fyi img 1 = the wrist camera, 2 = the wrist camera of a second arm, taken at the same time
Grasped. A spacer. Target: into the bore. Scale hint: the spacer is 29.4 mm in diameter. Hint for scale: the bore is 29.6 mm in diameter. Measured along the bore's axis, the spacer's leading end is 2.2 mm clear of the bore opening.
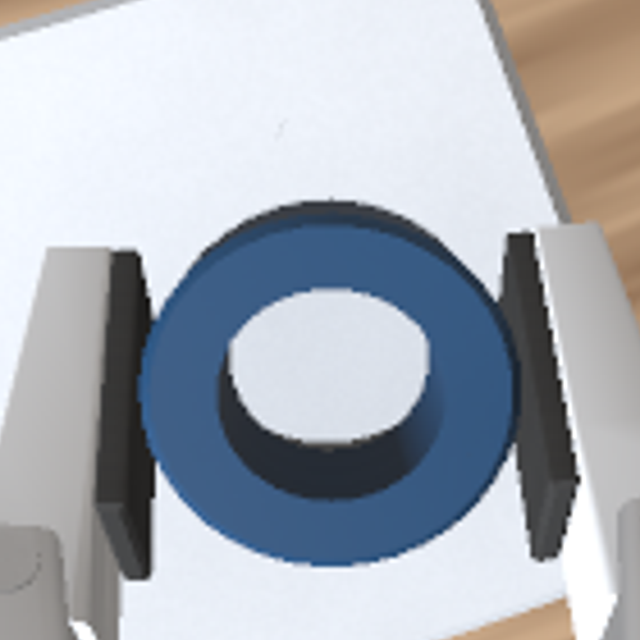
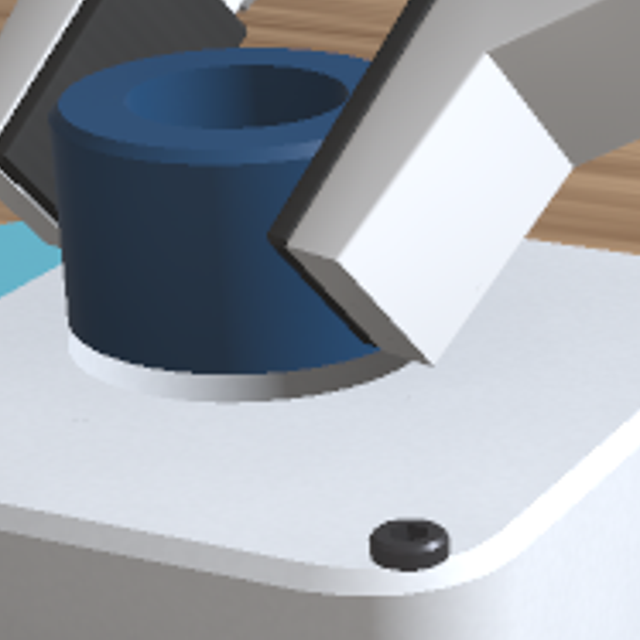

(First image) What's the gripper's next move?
It's lined up and straight, so push it straight in.
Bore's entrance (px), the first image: (328, 353)
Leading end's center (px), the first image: (329, 358)
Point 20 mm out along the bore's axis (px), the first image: (331, 397)
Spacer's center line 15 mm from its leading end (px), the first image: (330, 391)
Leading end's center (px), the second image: (250, 308)
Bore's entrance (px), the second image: (251, 334)
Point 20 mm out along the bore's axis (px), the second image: (235, 91)
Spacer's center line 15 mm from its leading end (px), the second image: (238, 126)
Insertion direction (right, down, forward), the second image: [0.01, 0.86, 0.51]
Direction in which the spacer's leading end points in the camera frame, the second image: [0.01, 0.86, 0.51]
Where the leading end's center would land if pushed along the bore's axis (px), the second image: (252, 333)
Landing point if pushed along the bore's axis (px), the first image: (328, 354)

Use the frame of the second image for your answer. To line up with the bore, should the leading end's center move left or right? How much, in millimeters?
Left, 0.1 mm
